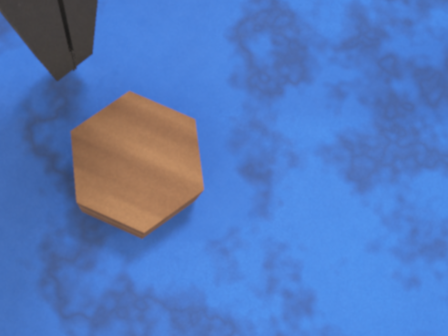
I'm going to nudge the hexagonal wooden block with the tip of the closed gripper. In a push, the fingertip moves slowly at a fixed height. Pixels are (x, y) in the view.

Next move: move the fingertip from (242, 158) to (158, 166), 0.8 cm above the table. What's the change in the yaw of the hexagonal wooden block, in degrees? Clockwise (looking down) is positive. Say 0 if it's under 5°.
0
